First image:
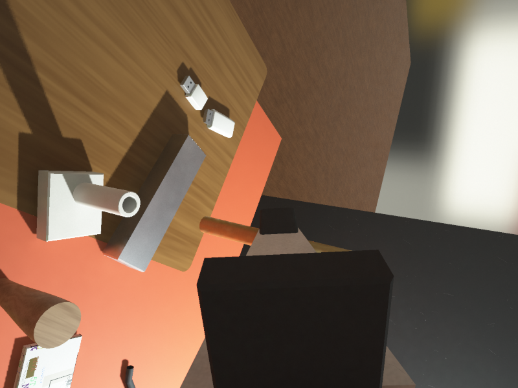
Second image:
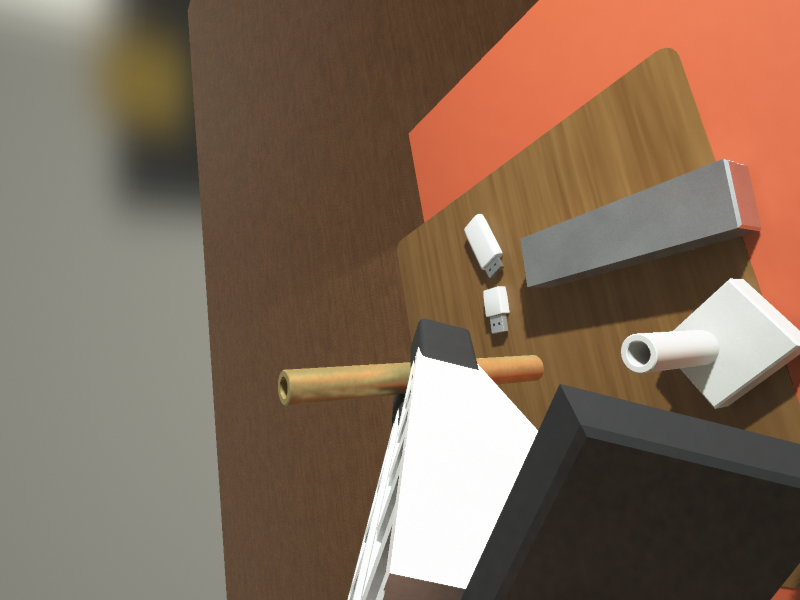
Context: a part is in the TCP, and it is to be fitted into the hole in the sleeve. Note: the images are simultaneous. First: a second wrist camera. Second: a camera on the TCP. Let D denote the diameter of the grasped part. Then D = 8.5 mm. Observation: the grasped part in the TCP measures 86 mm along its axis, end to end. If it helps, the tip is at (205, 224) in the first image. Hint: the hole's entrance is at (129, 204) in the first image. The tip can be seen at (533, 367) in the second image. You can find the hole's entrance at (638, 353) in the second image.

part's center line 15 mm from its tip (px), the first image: (228, 230)
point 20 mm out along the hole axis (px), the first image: (152, 209)
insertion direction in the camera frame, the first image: [-0.85, -0.13, 0.52]
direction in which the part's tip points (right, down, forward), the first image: [-0.85, -0.15, 0.51]
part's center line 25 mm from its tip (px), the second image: (476, 372)
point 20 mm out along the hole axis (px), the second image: (606, 356)
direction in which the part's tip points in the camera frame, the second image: [0.84, 0.02, 0.55]
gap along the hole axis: 62 mm
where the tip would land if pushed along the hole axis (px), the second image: (643, 356)
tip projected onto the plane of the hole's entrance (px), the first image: (126, 206)

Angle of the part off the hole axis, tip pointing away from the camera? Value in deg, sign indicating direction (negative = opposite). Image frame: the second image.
1

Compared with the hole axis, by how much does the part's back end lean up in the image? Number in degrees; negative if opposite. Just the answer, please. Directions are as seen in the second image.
1

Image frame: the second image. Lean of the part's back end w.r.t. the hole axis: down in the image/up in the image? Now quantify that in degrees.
up, 1°

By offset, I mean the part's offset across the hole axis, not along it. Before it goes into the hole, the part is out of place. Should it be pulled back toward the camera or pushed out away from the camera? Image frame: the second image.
Pushed out

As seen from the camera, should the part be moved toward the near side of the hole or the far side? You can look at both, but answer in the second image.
far

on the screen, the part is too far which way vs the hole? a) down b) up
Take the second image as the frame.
a
